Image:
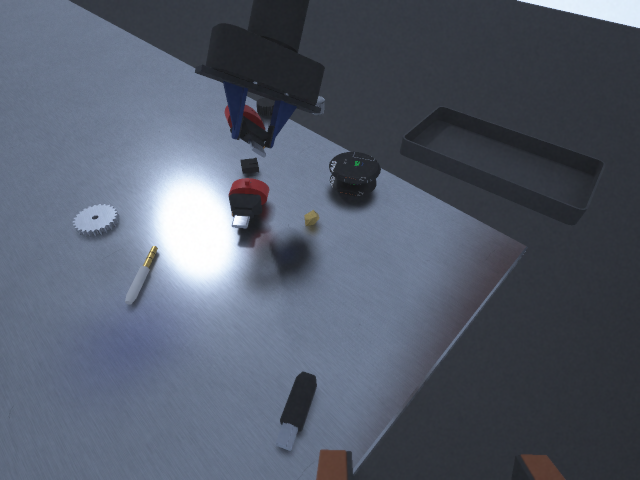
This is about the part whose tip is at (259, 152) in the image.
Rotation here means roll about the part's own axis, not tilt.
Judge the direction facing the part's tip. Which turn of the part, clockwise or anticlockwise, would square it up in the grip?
Anticlockwise
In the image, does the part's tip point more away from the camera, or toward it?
Toward
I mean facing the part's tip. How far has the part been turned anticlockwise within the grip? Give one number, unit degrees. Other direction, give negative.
-17
